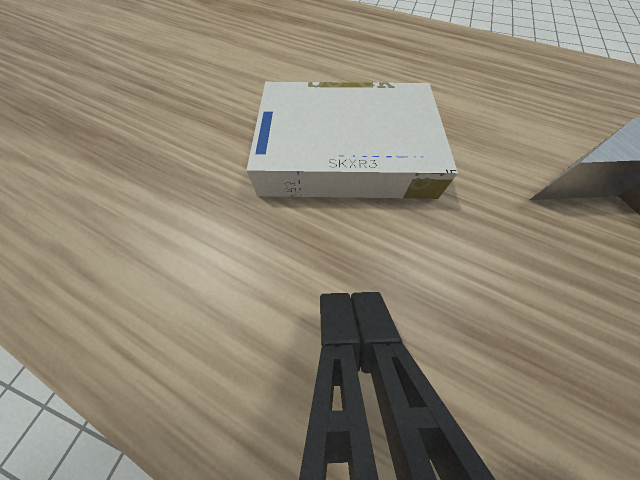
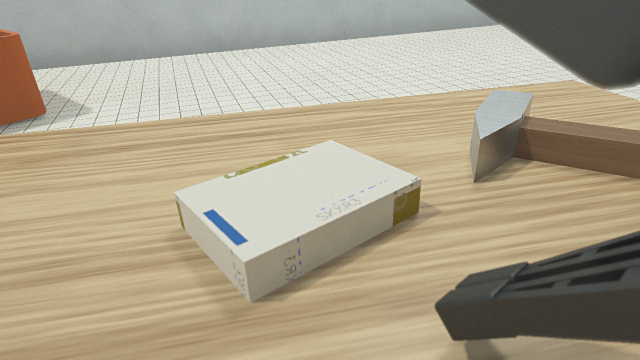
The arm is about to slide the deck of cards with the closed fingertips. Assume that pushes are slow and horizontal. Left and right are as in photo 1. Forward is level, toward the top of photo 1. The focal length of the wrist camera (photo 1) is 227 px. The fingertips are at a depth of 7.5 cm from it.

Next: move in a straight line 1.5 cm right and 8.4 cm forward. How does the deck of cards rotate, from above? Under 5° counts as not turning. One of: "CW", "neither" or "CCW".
CCW

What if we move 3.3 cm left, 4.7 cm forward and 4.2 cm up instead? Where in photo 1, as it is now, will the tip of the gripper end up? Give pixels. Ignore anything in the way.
(230, 90)

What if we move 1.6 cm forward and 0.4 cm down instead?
(346, 264)

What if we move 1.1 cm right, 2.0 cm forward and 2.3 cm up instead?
(393, 216)
